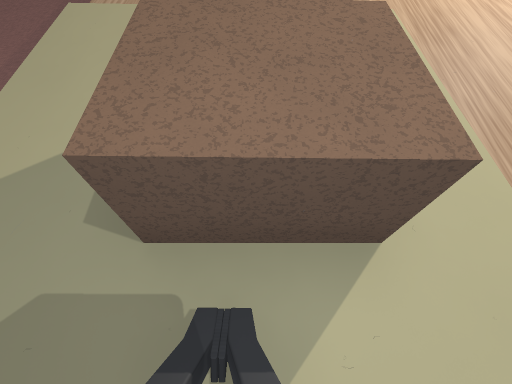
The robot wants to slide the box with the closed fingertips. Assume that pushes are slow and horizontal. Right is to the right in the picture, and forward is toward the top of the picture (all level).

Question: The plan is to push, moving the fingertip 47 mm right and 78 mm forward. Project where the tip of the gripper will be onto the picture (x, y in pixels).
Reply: (310, 176)

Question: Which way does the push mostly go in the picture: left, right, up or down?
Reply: up

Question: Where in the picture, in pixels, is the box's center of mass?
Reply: (265, 121)

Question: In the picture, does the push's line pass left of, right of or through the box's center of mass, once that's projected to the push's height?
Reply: Right of it

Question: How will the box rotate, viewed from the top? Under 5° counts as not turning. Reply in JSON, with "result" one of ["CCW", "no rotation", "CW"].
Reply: {"result": "CCW"}

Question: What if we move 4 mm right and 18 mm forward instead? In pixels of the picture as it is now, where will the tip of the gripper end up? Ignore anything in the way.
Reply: (234, 277)

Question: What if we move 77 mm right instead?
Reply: (396, 319)
